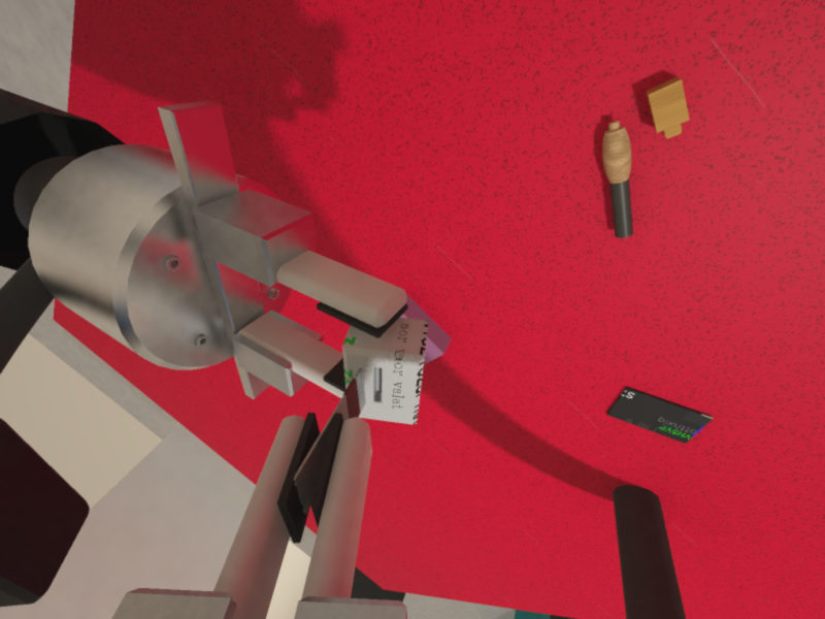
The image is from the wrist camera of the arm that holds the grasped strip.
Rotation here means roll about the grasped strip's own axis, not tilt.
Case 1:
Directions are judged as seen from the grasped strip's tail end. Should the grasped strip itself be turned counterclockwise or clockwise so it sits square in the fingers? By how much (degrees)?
0.1 degrees counterclockwise
